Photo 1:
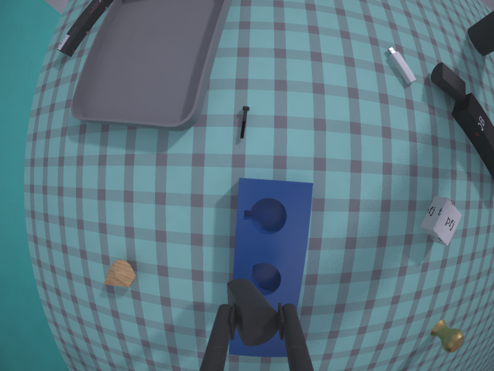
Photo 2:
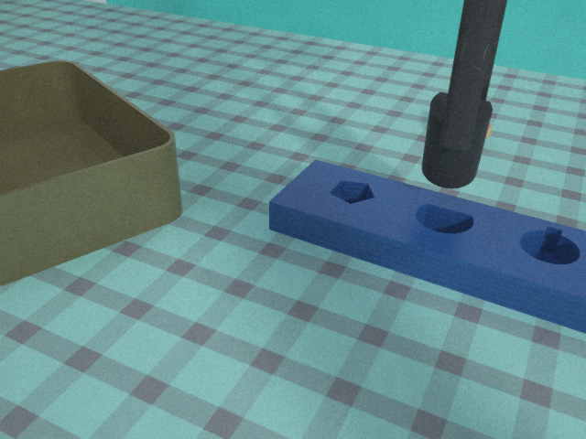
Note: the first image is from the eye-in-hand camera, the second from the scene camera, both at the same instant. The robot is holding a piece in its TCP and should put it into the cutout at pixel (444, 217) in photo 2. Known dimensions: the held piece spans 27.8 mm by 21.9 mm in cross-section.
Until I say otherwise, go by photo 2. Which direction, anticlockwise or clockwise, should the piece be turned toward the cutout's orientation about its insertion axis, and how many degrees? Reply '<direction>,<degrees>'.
clockwise,5

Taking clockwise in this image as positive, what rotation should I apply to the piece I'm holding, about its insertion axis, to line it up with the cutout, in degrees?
+5°

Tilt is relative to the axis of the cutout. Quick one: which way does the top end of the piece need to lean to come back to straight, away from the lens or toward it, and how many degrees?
Away from the lens, 19°

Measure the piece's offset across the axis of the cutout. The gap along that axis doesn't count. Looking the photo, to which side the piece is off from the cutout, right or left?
Left

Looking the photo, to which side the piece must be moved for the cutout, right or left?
Right

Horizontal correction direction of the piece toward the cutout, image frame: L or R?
R

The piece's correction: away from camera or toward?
Toward the camera.
